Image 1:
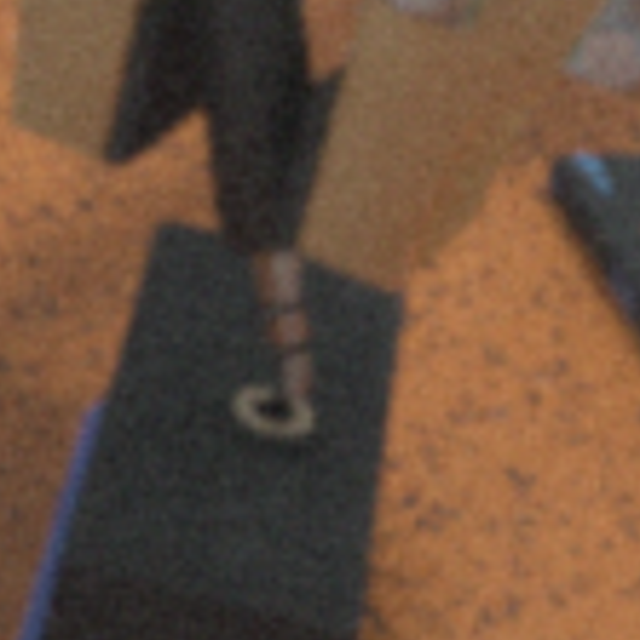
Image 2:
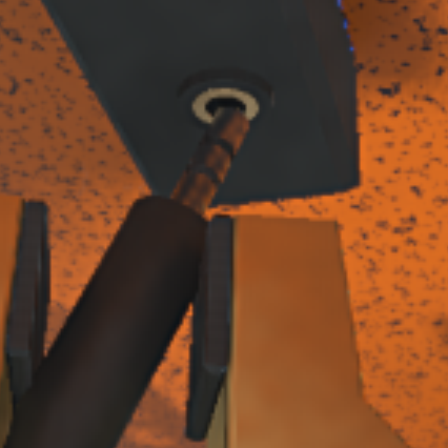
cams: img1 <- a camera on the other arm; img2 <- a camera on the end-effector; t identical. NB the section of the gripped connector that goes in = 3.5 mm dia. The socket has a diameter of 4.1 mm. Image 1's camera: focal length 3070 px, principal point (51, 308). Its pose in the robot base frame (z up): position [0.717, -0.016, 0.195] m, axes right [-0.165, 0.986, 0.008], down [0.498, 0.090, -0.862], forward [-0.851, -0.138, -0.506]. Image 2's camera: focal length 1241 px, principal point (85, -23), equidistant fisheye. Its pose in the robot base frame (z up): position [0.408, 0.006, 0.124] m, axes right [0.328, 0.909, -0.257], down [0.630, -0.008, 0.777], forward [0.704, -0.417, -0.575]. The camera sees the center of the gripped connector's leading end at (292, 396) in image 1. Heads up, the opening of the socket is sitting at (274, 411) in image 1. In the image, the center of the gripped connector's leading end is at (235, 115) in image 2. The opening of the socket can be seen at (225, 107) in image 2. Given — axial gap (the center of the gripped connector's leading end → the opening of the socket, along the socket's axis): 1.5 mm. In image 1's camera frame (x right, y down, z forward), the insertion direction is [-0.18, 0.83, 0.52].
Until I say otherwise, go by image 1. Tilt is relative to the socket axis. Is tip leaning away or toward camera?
toward

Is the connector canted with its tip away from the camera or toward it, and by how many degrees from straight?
Tip toward the camera, 8°

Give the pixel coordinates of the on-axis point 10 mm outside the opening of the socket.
(301, 309)

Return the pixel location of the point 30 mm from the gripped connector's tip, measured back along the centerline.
(252, 45)

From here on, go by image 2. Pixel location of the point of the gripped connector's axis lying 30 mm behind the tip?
(96, 372)

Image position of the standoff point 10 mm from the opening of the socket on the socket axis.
(222, 195)

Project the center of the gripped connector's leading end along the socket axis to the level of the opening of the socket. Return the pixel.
(235, 102)

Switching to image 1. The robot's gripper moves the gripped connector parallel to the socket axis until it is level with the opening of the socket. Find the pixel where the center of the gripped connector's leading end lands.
(288, 410)
